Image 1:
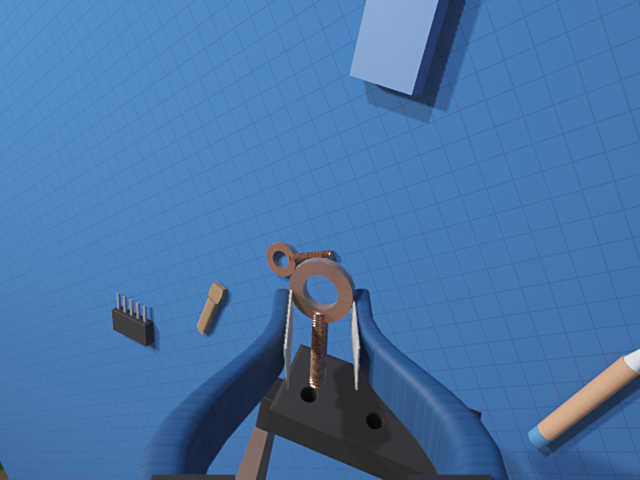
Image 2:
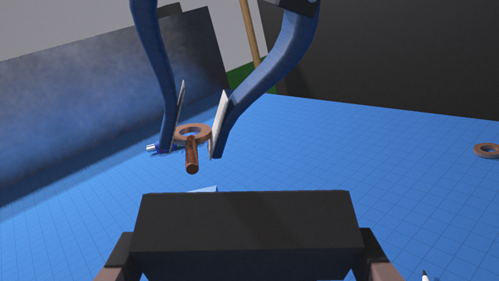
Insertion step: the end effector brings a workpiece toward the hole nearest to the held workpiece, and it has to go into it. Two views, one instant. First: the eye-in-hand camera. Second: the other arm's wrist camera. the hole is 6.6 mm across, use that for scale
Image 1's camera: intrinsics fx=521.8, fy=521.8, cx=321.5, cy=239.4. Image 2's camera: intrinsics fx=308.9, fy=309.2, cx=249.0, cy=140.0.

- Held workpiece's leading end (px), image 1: (317, 383)
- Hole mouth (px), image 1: (309, 394)
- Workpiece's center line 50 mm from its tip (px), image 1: (323, 262)
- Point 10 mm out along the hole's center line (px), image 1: (310, 382)
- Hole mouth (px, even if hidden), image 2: (180, 204)
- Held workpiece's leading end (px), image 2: (192, 169)
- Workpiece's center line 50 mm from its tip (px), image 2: (190, 126)
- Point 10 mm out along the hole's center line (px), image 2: (183, 184)
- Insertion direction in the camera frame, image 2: [0.02, 0.74, -0.68]
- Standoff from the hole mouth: 16.5 mm
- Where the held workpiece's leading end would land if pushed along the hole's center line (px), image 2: (188, 201)
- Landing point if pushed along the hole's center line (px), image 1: (314, 402)
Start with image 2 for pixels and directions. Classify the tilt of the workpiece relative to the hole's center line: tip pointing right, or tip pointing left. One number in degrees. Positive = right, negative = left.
4
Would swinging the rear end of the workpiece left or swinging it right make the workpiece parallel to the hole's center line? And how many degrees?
Right, 4°
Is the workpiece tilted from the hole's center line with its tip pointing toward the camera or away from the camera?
Toward
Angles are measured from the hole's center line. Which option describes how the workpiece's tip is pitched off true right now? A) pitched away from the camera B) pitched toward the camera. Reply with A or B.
B
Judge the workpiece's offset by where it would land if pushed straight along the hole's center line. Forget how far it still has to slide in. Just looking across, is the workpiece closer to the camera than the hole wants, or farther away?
closer
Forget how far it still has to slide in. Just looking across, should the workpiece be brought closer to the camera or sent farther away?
farther away
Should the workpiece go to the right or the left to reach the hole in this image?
The left
